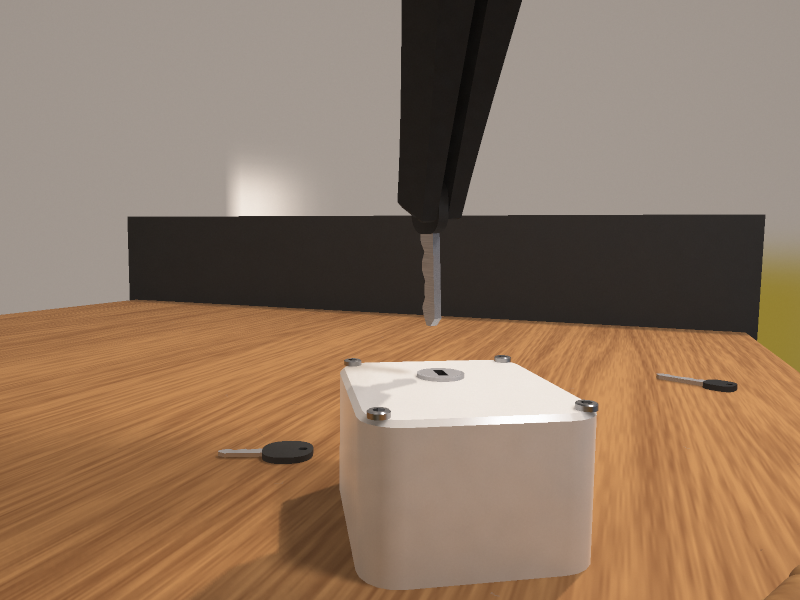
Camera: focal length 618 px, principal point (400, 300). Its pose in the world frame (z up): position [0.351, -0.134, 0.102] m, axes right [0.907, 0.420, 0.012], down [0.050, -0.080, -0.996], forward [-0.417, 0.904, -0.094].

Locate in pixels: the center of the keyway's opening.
(440, 372)

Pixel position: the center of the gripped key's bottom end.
(431, 325)

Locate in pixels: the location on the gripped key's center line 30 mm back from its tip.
(429, 241)

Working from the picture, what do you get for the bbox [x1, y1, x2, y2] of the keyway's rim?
[432, 369, 448, 375]

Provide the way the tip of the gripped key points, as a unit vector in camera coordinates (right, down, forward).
[0.03, 0.99, 0.13]

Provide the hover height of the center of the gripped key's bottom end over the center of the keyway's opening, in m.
0.0168 m

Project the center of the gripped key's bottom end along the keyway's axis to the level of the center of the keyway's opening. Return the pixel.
(430, 371)

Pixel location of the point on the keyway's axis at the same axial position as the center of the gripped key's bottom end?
(441, 326)

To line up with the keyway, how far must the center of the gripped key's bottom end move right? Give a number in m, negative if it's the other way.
0.0035

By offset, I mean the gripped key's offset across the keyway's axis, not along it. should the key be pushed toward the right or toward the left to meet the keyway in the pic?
toward the right

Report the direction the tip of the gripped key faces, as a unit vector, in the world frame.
[0.02, 0.05, -1.00]

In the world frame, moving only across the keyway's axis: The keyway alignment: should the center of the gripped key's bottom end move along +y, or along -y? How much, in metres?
-y, 0.0007 m

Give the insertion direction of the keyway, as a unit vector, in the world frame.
[0.00, 0.00, -1.00]

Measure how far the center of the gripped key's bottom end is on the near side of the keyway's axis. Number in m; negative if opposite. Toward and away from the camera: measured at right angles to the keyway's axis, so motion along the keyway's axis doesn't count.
-0.0021

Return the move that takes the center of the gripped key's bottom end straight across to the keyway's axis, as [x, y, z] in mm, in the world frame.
[4.0, -0.7, 0.0]

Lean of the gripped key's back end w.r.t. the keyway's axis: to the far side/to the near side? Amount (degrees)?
near side, 2 degrees

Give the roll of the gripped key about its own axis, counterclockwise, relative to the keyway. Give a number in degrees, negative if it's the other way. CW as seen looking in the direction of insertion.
18

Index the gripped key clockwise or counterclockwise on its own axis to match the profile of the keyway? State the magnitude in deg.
clockwise, 18 degrees

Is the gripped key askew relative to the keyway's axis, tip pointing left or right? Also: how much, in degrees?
right, 2 degrees
